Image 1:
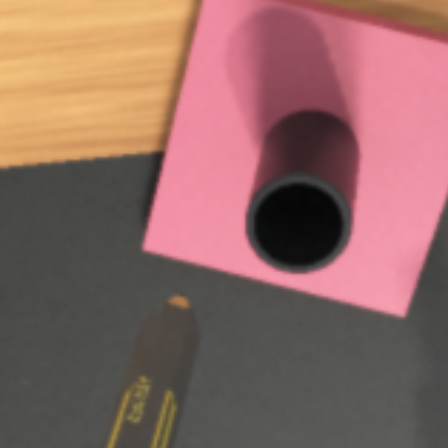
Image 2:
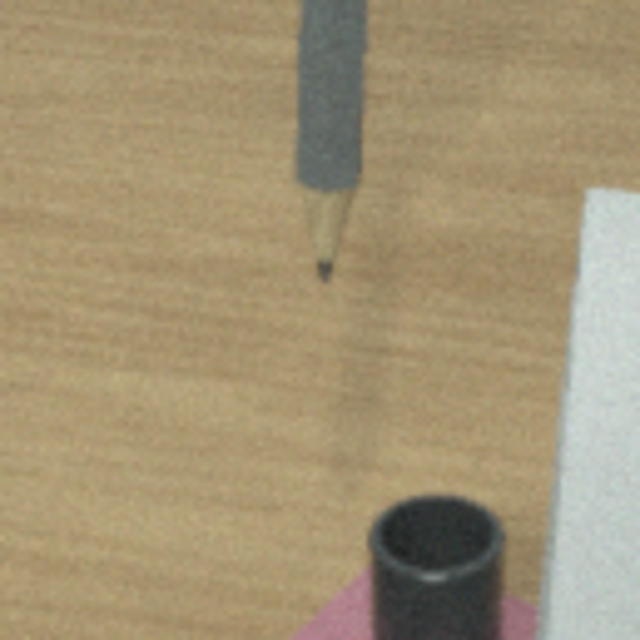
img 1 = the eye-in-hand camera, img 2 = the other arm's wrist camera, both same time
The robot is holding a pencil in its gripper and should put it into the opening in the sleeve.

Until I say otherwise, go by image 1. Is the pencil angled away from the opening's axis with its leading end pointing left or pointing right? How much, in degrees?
0.2 degrees left
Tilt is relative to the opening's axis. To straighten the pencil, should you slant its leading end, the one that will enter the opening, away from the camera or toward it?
toward
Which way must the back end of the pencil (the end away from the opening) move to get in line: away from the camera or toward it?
Away from the camera
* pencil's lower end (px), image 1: (181, 296)
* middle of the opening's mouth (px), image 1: (298, 225)
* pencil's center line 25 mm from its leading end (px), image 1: (164, 355)
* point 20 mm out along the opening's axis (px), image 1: (289, 275)
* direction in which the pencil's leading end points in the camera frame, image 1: [0.17, -0.48, 0.86]
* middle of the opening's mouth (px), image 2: (436, 533)
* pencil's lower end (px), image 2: (325, 281)
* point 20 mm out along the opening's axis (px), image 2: (435, 409)
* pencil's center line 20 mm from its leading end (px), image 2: (329, 134)
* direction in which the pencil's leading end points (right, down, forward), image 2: [-0.07, 0.86, 0.50]
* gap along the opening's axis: 34.2 mm
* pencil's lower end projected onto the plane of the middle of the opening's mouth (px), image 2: (334, 498)
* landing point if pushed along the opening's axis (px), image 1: (206, 208)
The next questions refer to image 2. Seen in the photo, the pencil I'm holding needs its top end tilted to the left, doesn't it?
Yes
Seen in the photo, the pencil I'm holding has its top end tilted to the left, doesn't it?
No
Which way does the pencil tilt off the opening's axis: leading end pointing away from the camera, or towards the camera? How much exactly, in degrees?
5.1 degrees towards
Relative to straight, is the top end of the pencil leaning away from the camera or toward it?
It leans 5.1 degrees away from the camera.
